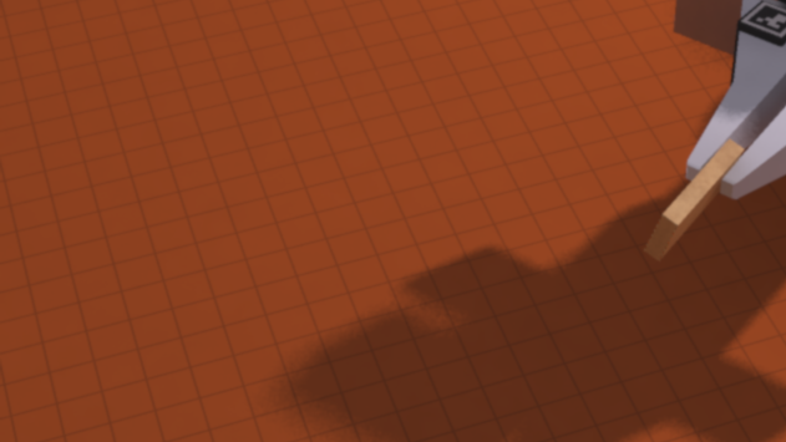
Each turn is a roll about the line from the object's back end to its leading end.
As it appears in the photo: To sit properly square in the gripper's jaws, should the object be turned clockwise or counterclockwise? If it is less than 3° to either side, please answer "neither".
counterclockwise
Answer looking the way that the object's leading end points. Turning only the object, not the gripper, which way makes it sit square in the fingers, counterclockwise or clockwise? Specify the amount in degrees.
clockwise, 19°
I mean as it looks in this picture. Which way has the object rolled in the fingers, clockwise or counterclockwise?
clockwise
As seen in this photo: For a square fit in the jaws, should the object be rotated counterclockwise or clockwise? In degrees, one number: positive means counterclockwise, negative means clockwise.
19
